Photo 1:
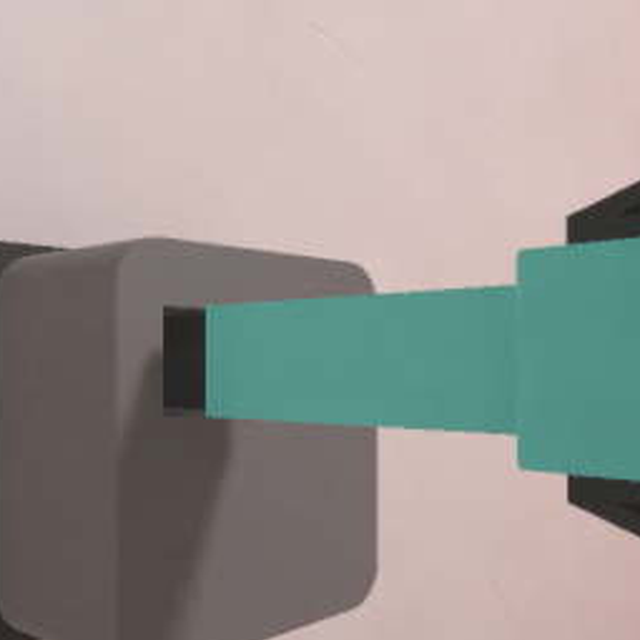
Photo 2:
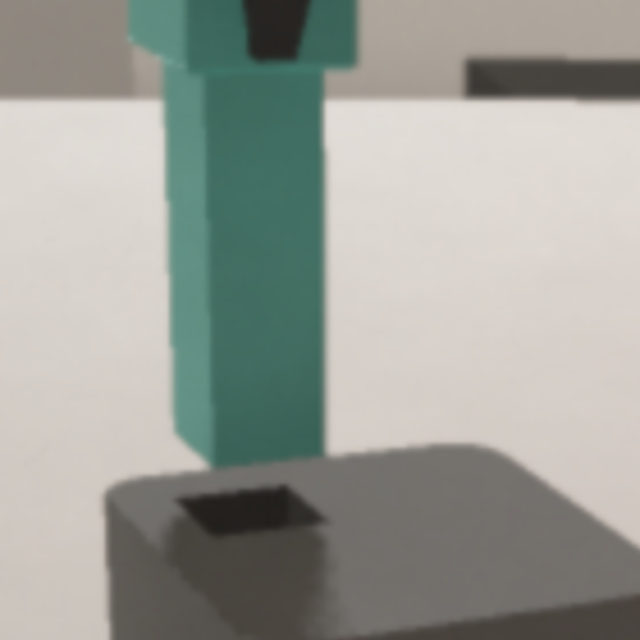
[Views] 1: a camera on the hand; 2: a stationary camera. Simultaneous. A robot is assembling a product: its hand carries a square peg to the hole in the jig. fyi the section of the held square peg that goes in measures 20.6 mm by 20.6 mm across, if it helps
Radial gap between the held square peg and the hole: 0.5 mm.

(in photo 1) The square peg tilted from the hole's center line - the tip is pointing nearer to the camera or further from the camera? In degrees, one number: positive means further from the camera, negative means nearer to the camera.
0.0
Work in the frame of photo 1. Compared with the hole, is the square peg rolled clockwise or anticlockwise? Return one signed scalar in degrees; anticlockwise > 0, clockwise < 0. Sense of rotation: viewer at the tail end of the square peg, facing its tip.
0.0
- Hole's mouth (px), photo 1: (206, 361)
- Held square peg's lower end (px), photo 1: (246, 361)
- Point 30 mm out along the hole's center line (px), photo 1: (314, 360)
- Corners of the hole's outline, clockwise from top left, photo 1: (163, 306), (245, 310), (245, 411), (163, 417)
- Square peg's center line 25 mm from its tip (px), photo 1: (344, 360)
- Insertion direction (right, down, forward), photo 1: [-0.76, 0.01, 0.65]
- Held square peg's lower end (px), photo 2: (249, 444)
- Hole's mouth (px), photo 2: (251, 510)
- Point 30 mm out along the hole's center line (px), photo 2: (248, 345)
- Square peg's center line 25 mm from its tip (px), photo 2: (247, 305)
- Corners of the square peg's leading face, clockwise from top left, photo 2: (173, 433), (284, 422), (327, 456), (213, 469)
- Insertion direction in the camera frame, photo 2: [-0.07, 0.91, 0.42]
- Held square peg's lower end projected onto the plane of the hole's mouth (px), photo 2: (250, 510)
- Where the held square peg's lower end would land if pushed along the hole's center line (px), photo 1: (206, 361)
